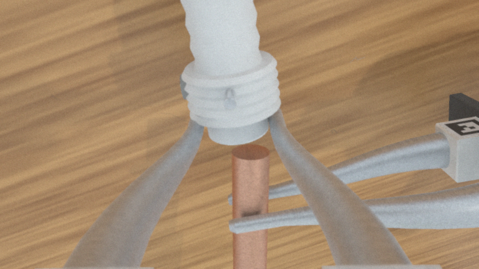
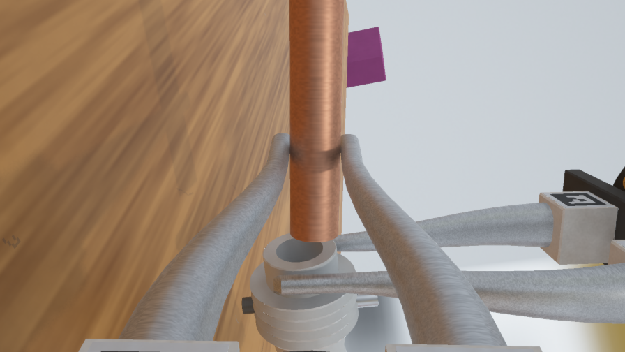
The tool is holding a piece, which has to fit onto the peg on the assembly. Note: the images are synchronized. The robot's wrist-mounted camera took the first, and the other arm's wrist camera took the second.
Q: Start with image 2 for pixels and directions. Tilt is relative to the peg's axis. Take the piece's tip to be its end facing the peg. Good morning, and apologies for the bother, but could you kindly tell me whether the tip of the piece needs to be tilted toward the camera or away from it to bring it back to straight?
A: Away
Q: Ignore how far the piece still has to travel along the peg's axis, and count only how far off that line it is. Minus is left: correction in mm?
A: 4.0 mm
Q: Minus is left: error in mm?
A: -4.0 mm
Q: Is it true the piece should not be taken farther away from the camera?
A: Yes
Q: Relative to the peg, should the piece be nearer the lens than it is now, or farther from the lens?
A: Nearer
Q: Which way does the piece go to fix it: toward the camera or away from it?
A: Toward the camera, 3.9 mm.
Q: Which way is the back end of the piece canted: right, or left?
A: It's canted right.
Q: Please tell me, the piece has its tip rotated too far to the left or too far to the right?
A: Too far to the left.
